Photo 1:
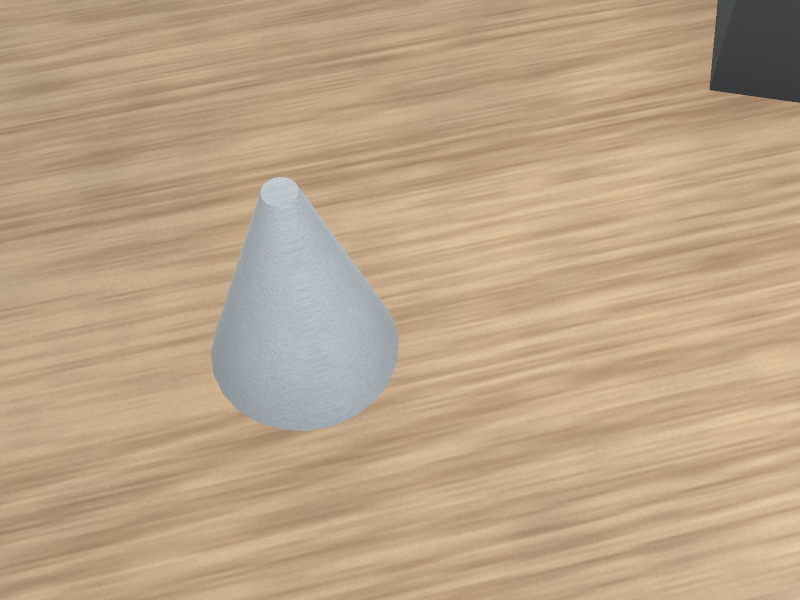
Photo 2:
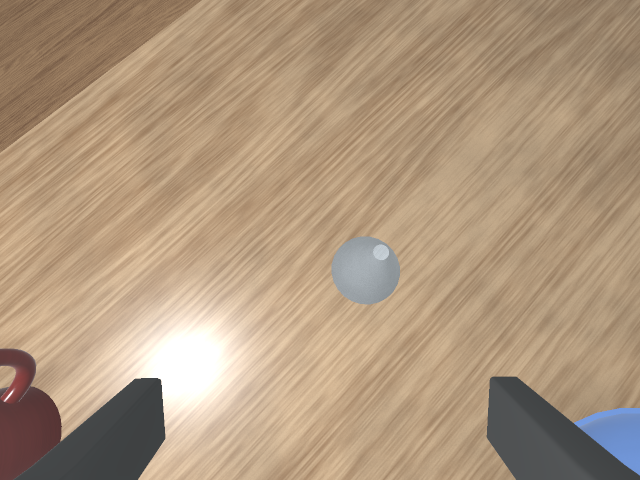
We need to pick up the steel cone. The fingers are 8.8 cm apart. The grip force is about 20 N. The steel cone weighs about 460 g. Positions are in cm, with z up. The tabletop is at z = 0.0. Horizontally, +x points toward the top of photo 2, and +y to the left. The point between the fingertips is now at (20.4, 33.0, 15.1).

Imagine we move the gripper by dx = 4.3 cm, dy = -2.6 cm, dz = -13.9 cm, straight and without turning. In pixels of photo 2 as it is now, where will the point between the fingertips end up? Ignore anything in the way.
(360, 289)

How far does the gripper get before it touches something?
All the way

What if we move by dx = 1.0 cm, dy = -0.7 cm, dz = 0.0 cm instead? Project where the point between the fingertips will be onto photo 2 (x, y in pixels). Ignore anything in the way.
(350, 371)

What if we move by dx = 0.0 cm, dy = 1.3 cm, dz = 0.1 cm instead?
(277, 410)

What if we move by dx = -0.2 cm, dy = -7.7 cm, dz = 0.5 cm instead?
(631, 422)
